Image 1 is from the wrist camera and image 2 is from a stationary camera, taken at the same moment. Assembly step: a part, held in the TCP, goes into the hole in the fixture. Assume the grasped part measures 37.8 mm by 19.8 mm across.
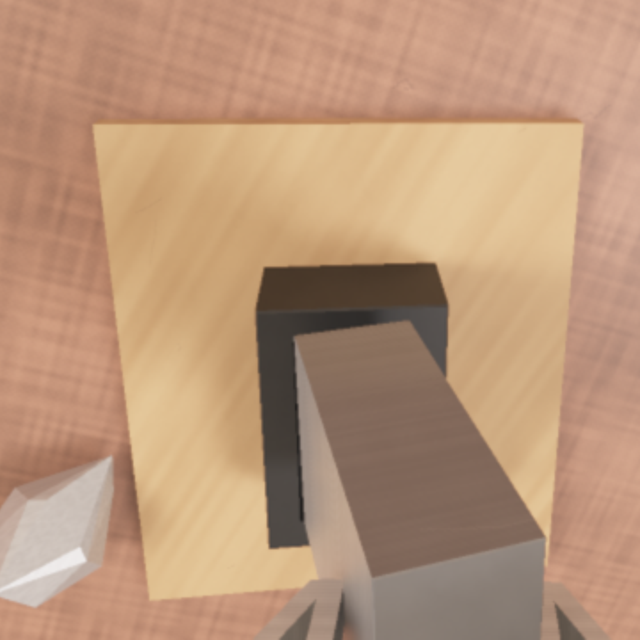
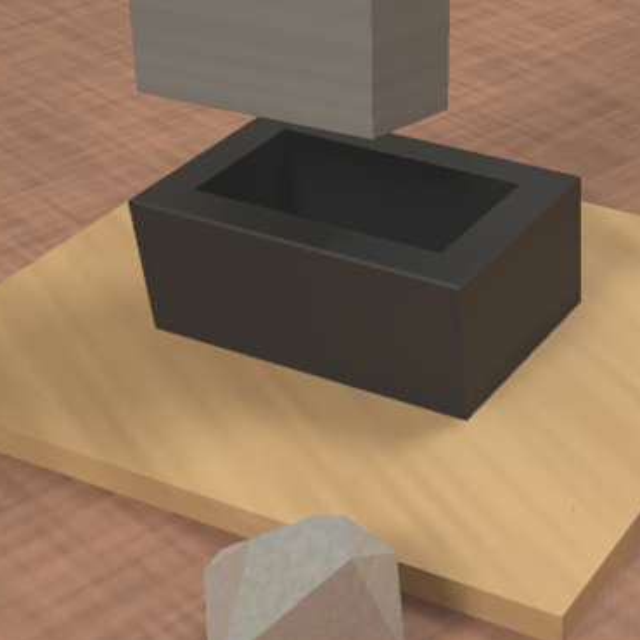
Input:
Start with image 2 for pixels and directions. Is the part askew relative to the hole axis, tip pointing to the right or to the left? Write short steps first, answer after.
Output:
Tip at (293, 101)
10 mm back along its center line: (290, 25)
If it were straight, that would be at (284, 28)
The difference has a component of 6.8 px to the right
At about 7.52 px/mm, that's 6.8 / 7.52 = 0.9 mm
Its rear end leans asin(0.9 / 10) = 5° that way, so its tip points to the left
Answer: Left

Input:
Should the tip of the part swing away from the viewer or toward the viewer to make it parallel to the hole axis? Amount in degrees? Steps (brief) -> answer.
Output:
Tip at (293, 101)
10 mm back along its center line: (290, 25)
If it were straight, that would be at (284, 28)
The difference has a component of 4.4 px away from the viewer
At about 2.82 px/mm, that's 4.4 / 2.82 = 1.6 mm
Its rear end leans asin(1.6 / 10) = 9° that way, so its tip points toward the viewer
Answer: Away, 9°

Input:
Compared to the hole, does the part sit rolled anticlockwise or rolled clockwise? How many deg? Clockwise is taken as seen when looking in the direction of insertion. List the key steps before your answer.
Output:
Across its tip, its midline runs from (182, 79) to (411, 124)
Matched to the hole, that would run from (183, 78) to (410, 125)
So it's rolled about 1° anticlockwise
Answer: Anticlockwise, 1°

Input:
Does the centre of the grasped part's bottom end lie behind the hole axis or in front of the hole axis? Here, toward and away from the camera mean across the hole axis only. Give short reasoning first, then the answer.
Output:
Image 2: tip at (293, 101), hole at (357, 187)
Image 1: tip at (355, 423), hole at (355, 432)
Let g be the gap along the axis, d the offset away from image 2's camera, and s the offset to the right in image 2
s ≈ -7.4 mm
In image 2 it looks 11.9 mm out along the axis: 0.9 g + 0.44 d + 0.01 s = 11.9
In image 1 it looks 0.2 mm across the axis (right is positive): 0.82 d + 0.57 s = 0.2
Solving: g = 10.7 mm, d = 5.4 mm
Answer: Behind
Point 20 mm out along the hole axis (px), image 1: (358, 500)
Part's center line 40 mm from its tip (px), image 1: (417, 582)
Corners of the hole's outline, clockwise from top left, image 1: (292, 342), (413, 337), (411, 513), (300, 522)
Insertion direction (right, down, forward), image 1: [-0.15, -0.33, 0.93]
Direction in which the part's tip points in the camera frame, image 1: [-0.32, -0.30, 0.90]
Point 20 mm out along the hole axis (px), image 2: (343, 46)
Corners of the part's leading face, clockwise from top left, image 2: (137, 92), (224, 66), (448, 110), (372, 140)
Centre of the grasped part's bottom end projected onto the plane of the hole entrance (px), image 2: (303, 173)
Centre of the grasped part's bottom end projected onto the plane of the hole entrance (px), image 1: (354, 391)

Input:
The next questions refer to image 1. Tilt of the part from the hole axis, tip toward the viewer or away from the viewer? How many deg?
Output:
Away, 1°
